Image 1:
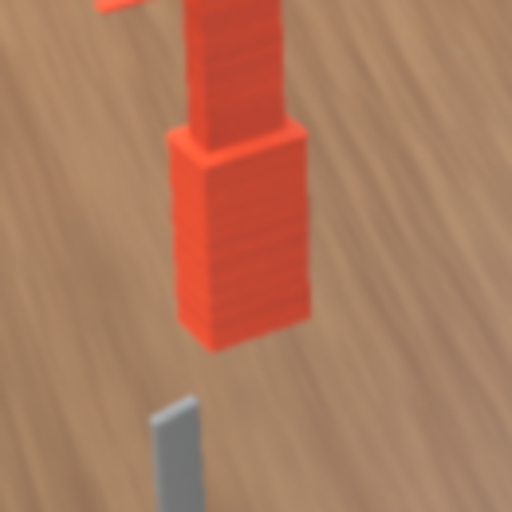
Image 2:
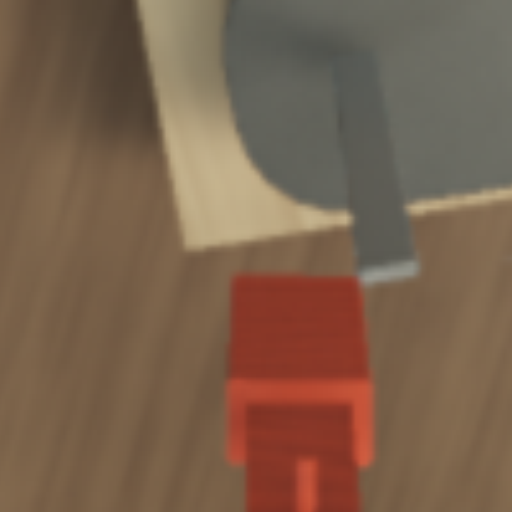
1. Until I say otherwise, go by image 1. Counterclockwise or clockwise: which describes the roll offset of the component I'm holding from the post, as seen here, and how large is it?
Clockwise, 10°.
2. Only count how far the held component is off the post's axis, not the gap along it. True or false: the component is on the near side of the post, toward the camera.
False
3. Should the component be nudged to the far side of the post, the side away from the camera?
No
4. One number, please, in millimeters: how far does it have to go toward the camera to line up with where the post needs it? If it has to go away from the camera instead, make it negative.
+4 mm
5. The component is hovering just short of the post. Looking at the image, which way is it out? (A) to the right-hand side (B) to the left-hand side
A
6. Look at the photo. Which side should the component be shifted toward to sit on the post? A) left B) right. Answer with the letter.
A
